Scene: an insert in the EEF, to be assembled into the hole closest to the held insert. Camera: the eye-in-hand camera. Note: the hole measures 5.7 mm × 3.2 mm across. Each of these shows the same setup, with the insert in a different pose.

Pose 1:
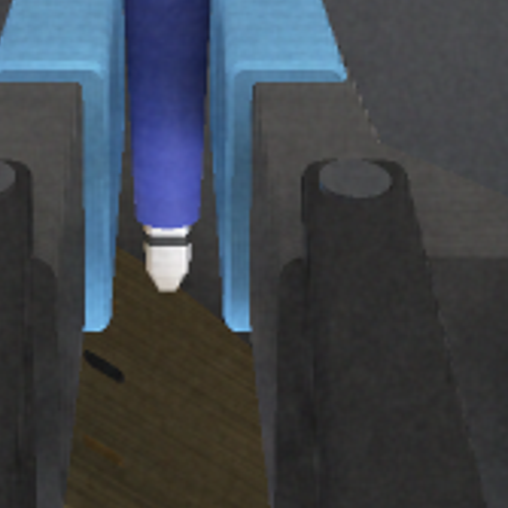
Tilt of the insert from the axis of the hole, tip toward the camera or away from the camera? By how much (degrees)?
21° away

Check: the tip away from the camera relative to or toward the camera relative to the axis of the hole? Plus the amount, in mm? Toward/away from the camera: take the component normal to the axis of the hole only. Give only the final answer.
5 mm toward
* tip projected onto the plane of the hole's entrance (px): [102, 390]

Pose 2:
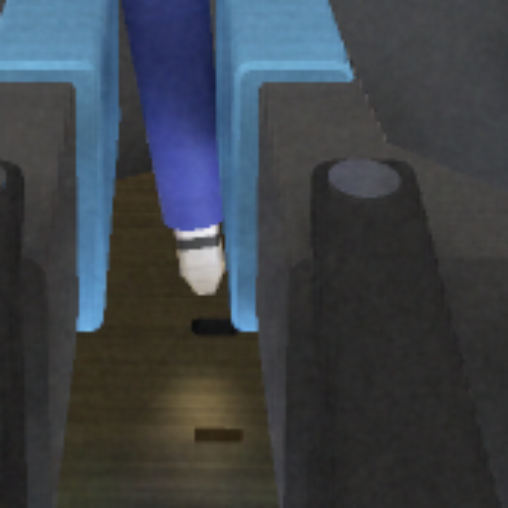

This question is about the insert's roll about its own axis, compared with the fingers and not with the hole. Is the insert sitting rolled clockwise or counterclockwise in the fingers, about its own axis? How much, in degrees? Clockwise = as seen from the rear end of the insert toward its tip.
0°

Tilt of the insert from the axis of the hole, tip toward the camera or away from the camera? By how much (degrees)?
2° toward

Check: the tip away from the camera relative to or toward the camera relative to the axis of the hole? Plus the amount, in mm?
2 mm toward
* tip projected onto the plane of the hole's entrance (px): [205, 337]

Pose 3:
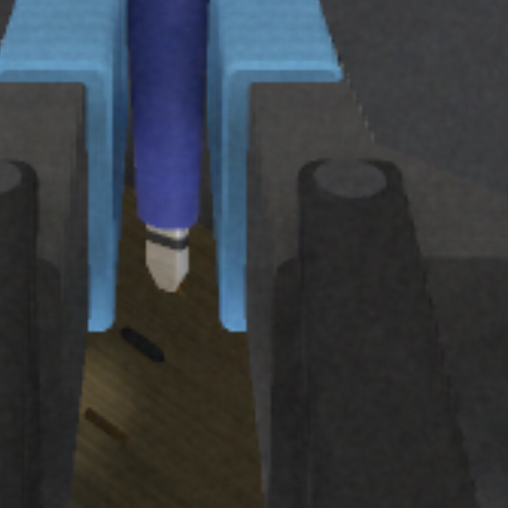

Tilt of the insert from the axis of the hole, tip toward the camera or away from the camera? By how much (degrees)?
14° away

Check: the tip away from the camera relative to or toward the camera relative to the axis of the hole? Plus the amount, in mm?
2 mm away
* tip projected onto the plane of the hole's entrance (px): [140, 332]

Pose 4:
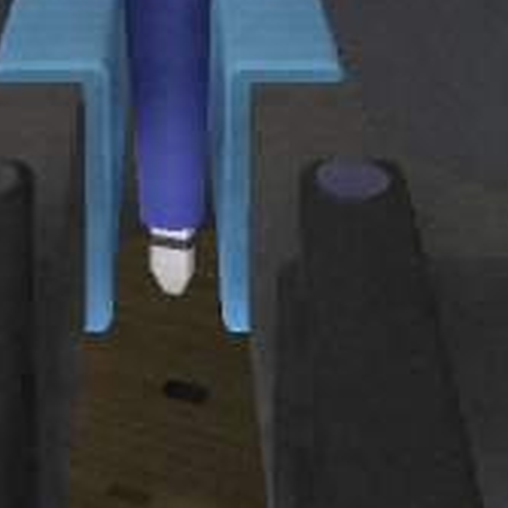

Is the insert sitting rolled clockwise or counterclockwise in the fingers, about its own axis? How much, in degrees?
18° clockwise

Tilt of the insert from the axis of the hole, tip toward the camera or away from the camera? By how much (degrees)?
0°

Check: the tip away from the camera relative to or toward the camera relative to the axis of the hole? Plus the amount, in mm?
4 mm toward
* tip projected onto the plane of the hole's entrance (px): [175, 414]

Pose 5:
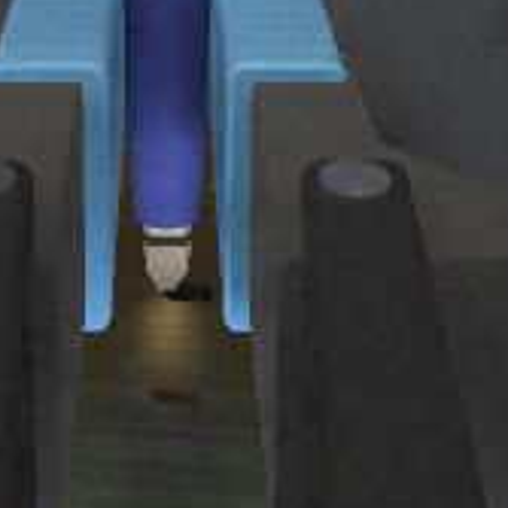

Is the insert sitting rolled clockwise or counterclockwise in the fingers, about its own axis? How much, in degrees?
0°

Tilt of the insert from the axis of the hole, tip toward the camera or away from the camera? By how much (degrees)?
0°

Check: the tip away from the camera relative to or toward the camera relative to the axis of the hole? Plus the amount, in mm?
0 mm
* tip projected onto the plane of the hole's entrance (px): [167, 290]

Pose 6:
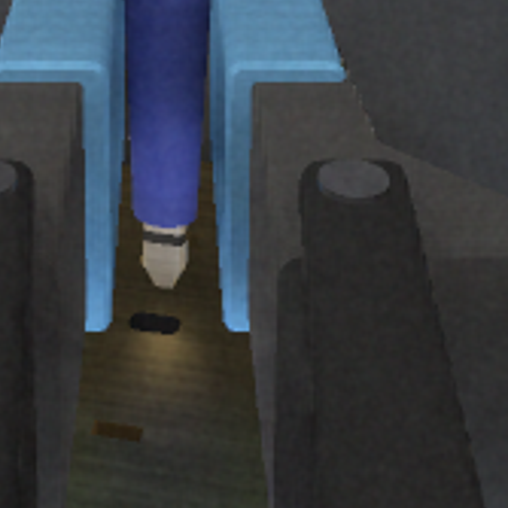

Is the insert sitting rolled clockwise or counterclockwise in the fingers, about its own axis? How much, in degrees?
13° clockwise

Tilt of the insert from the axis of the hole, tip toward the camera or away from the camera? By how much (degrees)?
2° away

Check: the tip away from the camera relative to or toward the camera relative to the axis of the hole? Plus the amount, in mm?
5 mm away
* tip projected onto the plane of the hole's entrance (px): [163, 297]

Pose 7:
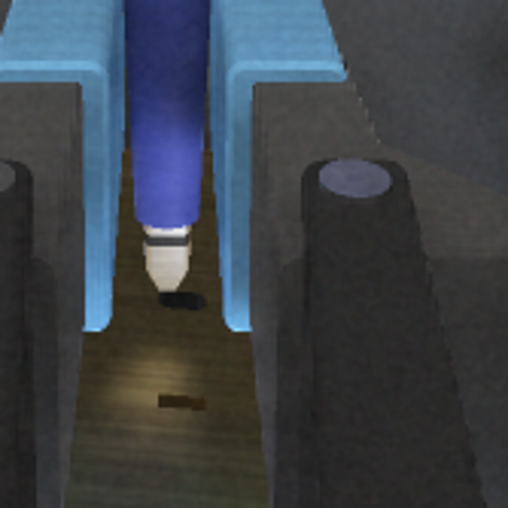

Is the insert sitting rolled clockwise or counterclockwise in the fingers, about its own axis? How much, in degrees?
0°

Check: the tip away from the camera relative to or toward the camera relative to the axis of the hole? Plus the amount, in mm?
4 mm toward
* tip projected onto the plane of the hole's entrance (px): [163, 321]

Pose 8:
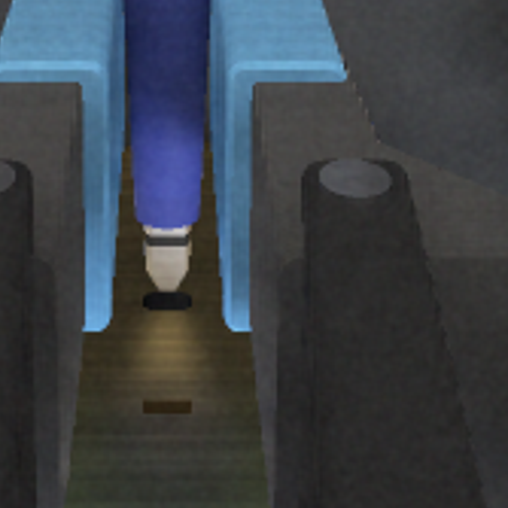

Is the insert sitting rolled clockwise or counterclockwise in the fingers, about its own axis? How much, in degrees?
0°

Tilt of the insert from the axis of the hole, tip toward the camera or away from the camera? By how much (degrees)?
0°

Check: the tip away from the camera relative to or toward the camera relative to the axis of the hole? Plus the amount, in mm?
0 mm
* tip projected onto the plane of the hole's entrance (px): [167, 301]
